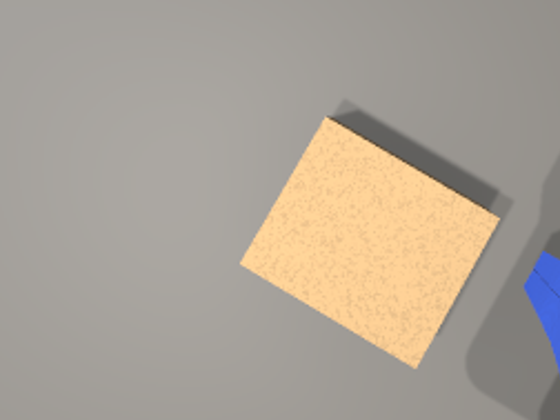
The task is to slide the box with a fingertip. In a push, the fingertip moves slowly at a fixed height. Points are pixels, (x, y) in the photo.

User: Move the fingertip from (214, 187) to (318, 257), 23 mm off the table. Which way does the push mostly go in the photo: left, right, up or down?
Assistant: right

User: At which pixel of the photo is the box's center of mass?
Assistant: (370, 232)

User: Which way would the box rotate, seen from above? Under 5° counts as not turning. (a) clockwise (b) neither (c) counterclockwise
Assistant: c
